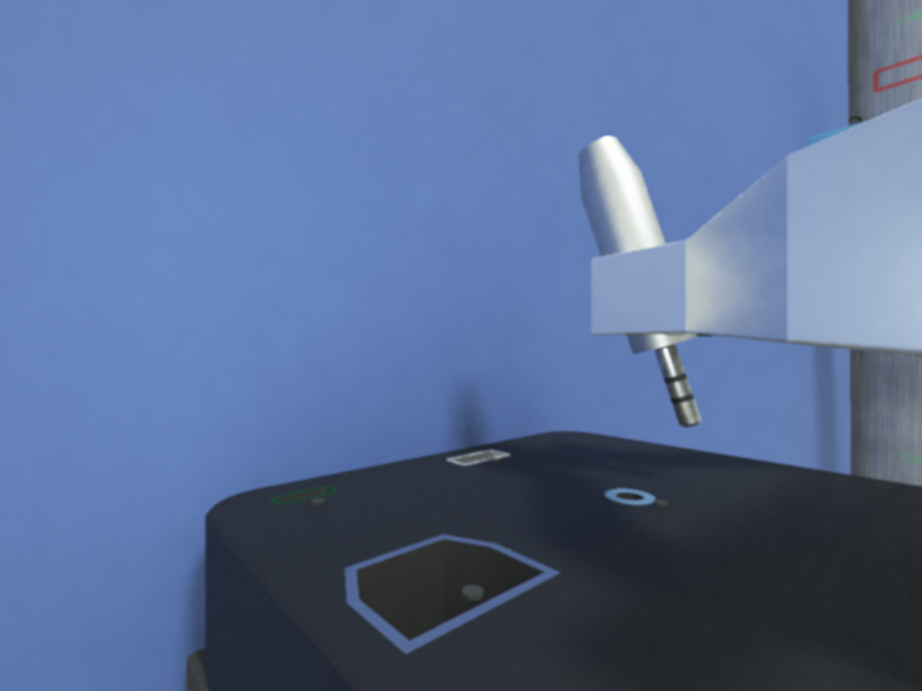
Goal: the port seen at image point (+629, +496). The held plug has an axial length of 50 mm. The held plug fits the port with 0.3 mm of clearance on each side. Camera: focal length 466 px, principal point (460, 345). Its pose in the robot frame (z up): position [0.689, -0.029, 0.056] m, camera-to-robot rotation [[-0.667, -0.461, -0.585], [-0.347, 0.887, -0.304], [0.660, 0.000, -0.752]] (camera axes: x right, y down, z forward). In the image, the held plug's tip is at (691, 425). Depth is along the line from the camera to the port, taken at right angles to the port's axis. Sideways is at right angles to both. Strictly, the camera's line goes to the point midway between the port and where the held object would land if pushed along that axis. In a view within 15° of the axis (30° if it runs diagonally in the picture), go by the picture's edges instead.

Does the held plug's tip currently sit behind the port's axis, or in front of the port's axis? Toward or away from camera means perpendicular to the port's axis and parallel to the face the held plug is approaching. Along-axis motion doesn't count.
Behind
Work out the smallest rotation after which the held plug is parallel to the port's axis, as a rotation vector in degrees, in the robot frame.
[-13, -7, -9]
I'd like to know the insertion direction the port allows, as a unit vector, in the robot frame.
[-0.46, 0.89, 0.00]
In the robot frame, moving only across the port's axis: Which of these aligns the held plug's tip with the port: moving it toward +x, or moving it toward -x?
+x
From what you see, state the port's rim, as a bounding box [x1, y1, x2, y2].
[615, 492, 643, 500]
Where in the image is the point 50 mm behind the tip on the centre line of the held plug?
(598, 150)
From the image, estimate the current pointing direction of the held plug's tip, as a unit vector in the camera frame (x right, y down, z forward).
[0.29, 0.95, -0.08]
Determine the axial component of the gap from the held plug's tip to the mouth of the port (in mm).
10.0 mm
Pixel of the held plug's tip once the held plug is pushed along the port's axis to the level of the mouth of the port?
(691, 484)
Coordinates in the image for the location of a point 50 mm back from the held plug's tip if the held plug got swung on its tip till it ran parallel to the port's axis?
(691, 126)
